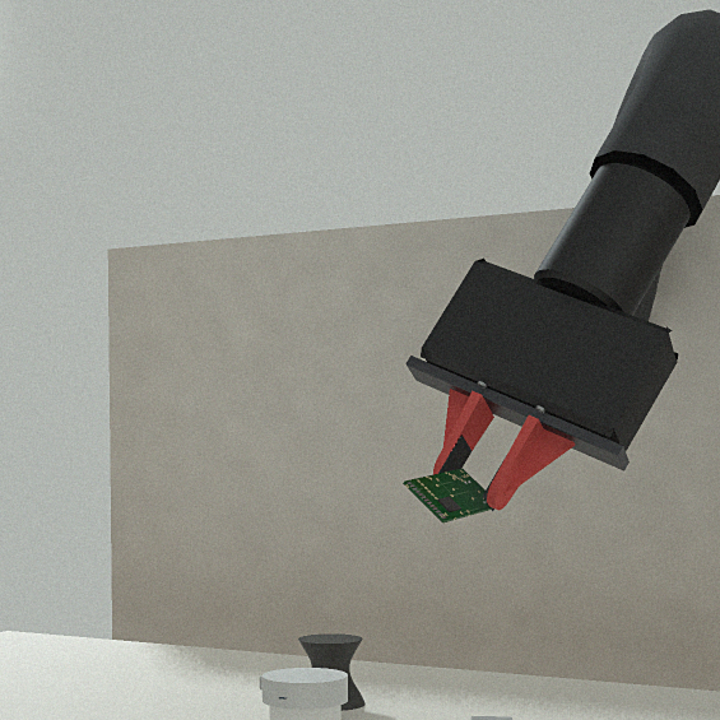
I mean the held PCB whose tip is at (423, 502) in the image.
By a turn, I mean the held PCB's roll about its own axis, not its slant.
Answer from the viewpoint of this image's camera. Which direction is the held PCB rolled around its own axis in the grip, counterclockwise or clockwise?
clockwise

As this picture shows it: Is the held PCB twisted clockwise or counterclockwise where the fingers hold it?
clockwise

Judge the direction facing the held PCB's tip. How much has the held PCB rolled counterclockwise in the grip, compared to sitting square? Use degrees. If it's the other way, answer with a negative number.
-19
